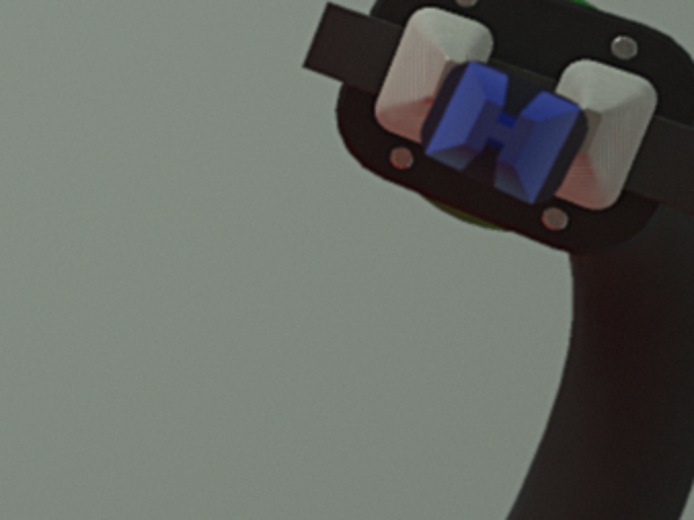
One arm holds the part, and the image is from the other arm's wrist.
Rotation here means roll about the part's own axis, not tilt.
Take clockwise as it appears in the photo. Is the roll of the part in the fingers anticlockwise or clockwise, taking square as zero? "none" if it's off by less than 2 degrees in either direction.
clockwise
